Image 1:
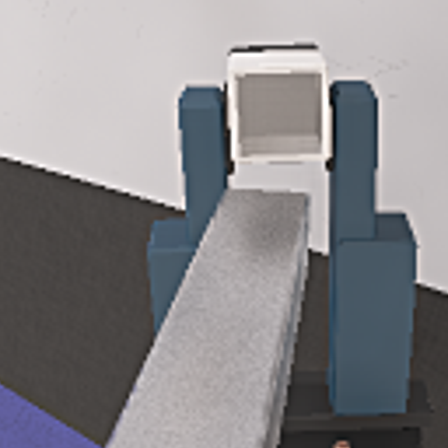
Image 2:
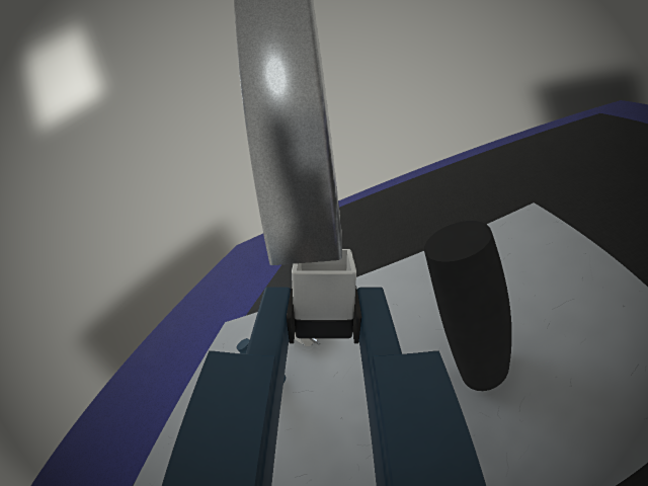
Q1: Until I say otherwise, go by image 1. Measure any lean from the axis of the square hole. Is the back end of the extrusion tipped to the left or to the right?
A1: left
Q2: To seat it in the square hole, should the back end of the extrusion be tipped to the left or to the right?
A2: right
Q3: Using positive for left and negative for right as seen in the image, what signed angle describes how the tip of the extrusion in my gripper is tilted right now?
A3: -7°
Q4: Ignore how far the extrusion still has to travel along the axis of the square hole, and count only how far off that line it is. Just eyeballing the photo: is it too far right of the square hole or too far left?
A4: It's too far left.
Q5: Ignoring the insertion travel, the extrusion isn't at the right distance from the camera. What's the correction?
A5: Bring it closer to the camera.
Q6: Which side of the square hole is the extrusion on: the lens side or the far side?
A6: the far side
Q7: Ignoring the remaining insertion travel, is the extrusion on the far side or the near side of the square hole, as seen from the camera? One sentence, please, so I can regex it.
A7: It is on the far side.
